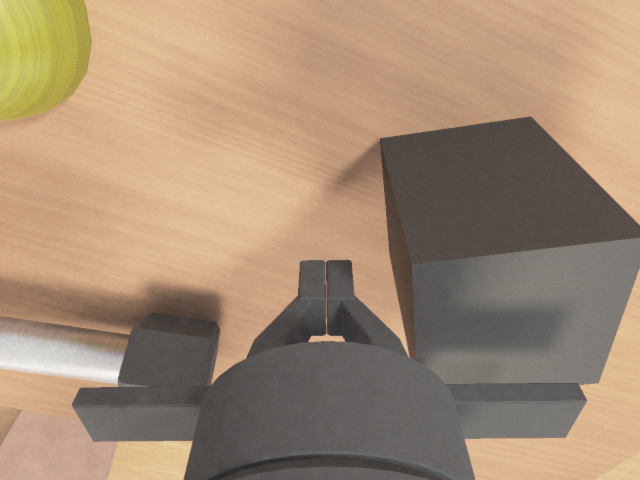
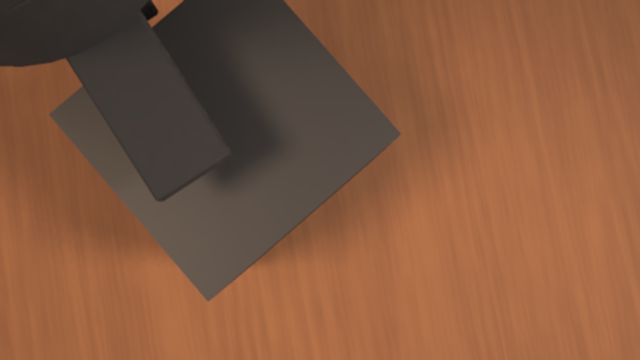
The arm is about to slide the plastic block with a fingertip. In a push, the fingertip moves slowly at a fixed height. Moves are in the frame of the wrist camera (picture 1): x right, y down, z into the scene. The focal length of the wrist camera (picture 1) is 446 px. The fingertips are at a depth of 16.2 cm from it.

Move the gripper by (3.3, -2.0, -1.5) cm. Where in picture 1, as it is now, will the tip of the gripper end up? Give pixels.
(427, 222)

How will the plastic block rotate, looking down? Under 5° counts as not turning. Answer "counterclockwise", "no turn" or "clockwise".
clockwise

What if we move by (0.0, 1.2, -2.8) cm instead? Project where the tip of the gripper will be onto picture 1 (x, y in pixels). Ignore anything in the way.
(327, 327)

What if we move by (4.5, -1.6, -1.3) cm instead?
(461, 234)

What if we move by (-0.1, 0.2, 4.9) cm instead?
(322, 273)

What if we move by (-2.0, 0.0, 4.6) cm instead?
(280, 270)
